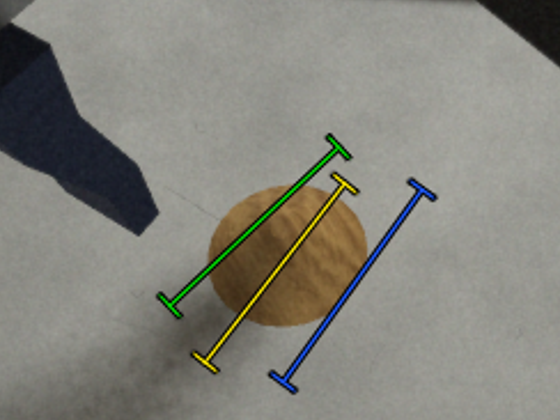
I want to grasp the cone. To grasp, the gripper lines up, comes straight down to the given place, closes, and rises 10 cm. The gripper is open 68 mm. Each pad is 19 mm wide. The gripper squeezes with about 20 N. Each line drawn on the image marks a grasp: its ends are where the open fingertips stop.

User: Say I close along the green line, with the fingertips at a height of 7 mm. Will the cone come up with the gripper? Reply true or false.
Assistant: false
